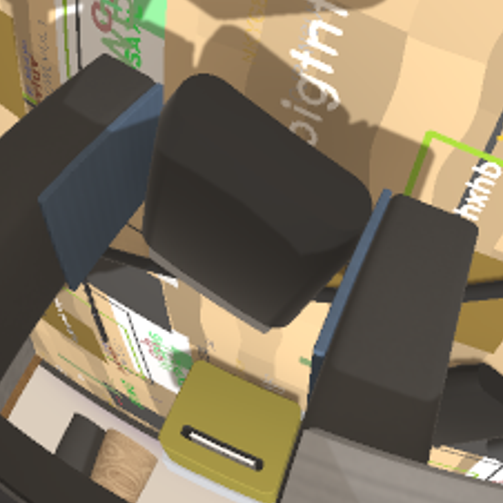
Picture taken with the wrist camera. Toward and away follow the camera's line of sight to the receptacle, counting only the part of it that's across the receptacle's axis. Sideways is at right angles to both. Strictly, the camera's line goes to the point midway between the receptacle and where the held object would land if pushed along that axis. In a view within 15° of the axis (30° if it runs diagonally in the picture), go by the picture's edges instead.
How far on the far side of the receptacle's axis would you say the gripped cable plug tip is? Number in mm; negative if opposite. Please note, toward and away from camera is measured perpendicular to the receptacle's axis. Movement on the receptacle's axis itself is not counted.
2

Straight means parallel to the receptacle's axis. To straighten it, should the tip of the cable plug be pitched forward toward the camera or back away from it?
The tip should be pitched forward toward the camera.

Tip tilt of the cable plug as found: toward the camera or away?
As found, the tip is tilted 15° away from the camera.

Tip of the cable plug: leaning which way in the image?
Left

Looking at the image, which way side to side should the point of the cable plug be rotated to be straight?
Right

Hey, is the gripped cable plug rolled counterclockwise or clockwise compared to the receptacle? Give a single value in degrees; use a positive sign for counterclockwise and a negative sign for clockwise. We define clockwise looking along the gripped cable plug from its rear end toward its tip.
0

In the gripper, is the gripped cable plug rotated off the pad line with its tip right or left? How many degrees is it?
17 degrees left

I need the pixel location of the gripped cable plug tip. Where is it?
(209, 289)

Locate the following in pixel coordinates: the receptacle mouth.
(221, 448)

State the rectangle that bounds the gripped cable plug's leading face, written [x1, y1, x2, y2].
[149, 245, 271, 331]

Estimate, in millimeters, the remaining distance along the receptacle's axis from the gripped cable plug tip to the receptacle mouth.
93 mm

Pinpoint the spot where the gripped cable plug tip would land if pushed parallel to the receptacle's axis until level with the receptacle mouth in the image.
(237, 439)

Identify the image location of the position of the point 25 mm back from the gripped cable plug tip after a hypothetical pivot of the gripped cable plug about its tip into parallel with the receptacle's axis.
(202, 207)

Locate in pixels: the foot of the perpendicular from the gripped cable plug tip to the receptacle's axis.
(181, 300)
